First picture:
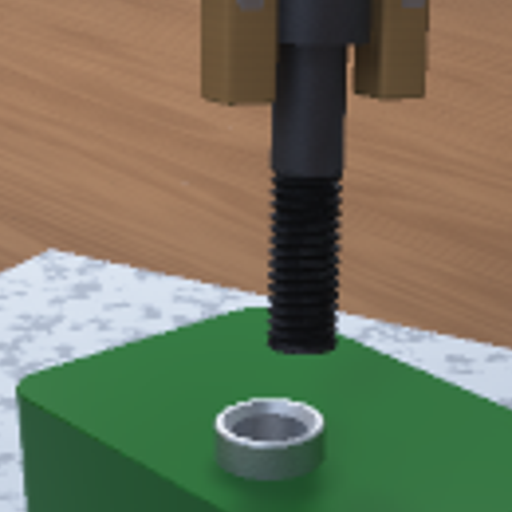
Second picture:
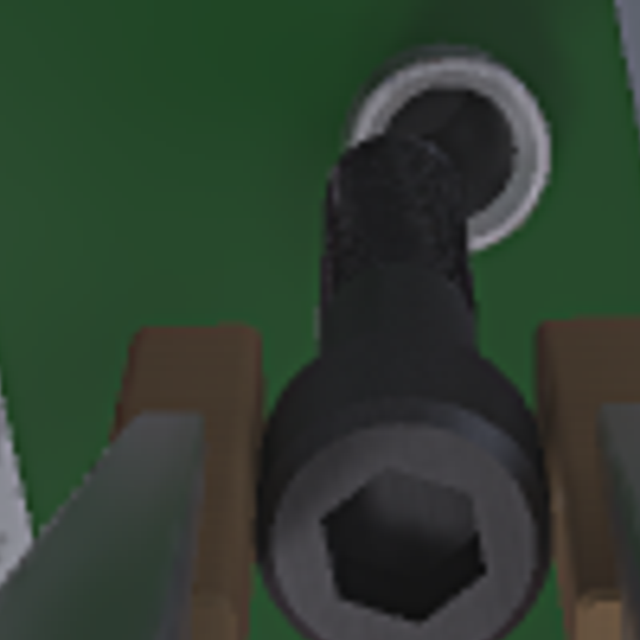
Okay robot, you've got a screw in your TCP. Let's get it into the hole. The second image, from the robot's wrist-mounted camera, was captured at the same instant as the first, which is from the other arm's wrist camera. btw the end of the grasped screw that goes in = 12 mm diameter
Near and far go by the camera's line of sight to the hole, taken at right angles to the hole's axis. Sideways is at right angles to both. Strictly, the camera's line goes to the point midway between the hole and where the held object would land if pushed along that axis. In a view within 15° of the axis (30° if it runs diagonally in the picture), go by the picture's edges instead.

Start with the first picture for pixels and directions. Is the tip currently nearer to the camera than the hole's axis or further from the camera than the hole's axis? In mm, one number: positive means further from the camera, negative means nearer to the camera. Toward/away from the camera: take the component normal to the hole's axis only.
+3.5
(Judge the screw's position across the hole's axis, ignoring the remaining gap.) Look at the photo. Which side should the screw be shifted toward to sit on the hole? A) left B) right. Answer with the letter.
A
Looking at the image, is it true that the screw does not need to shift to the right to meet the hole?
Yes
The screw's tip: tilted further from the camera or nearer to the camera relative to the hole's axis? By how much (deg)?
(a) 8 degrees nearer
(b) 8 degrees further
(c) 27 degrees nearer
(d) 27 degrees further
a
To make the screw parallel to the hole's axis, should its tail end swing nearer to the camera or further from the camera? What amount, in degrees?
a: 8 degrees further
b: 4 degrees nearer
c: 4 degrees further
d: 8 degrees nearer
d
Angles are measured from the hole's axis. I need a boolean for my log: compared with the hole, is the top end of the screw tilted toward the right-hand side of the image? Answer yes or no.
yes
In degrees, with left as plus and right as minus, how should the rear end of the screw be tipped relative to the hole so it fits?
+2°
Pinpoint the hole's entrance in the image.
x=269, y=421
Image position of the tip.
x=301, y=346
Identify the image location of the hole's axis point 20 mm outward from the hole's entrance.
x=268, y=307
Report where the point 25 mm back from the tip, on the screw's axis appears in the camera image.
x=306, y=194
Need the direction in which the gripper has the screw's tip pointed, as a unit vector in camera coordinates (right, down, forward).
[-0.05, 0.94, 0.34]
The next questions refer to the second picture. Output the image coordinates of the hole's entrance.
x=450, y=157
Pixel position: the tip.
x=393, y=196
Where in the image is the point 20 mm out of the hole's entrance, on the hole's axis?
x=483, y=214
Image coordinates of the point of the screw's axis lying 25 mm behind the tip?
x=397, y=316
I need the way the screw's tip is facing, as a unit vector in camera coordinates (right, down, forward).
[0.04, -0.21, 0.98]
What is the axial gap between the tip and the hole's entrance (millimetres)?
11.8
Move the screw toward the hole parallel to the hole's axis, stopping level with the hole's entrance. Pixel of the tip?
x=379, y=164
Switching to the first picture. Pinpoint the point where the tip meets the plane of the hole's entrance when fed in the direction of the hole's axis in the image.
x=302, y=411
